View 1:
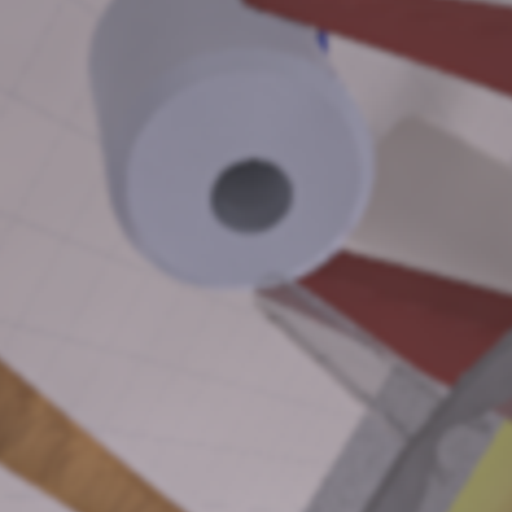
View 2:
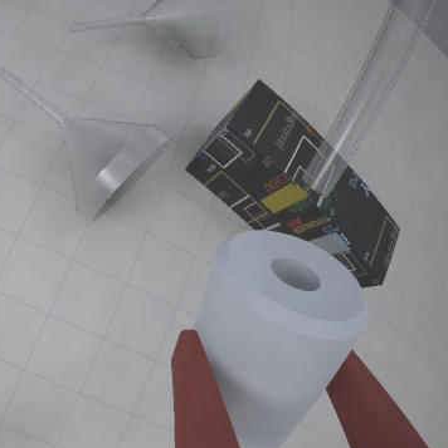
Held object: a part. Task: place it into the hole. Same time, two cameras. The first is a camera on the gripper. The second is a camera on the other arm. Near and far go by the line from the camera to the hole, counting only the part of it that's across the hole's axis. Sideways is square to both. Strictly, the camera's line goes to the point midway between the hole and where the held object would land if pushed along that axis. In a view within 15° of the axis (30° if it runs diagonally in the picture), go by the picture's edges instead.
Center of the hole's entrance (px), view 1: (251, 196)
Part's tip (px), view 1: (273, 294)
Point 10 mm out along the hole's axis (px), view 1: (264, 231)
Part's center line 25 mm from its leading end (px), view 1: (354, 360)
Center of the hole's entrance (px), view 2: (296, 273)
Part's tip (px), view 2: (314, 187)
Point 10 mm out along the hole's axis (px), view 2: (312, 229)
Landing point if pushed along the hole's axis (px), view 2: (283, 276)
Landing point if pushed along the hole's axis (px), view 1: (249, 224)
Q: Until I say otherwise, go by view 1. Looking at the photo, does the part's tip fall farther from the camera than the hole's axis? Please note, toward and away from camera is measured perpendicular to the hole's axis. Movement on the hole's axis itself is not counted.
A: Yes
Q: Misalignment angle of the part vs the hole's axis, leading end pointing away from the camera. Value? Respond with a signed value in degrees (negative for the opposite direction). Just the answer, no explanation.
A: 9
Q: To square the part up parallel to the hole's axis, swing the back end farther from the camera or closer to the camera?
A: Farther
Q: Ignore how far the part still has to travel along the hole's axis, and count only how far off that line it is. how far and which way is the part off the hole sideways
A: 1.6 mm left
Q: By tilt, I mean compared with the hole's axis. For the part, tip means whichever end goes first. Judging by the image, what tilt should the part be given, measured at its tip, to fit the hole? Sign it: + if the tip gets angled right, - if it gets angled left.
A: 14°
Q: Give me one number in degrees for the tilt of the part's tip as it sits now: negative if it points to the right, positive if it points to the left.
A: +14°
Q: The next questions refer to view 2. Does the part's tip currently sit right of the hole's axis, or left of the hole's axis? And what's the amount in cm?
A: 0.22 cm left
